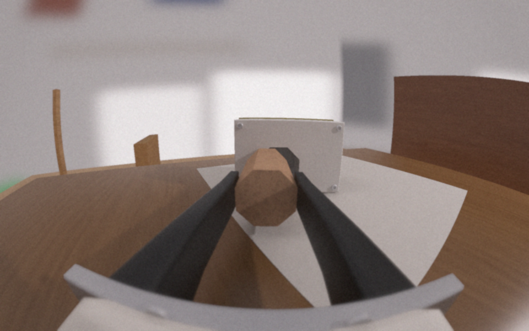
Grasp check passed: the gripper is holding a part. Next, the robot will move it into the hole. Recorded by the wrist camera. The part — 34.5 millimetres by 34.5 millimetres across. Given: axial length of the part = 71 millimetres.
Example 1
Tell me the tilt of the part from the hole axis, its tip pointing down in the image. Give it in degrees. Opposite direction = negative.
0
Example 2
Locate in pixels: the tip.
[266, 167]
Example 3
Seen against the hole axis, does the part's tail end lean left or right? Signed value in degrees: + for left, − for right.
0
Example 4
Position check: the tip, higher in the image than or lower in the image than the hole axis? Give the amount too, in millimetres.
higher, 0.3 mm
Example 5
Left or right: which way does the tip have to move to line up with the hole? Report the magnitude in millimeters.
right, 10.5 mm
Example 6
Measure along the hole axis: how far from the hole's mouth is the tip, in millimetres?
Hard to tell at this size: about 0 to 17 mm. A closer look would settle it.
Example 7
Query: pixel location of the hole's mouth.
[278, 167]
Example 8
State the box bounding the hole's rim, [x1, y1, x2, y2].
[257, 147, 299, 187]
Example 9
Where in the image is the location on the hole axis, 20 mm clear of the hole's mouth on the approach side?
[279, 174]
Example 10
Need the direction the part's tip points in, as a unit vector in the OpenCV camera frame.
[0.02, -0.24, 0.97]
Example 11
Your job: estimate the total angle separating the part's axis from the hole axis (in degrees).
0°
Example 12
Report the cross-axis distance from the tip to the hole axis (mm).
10.5 mm
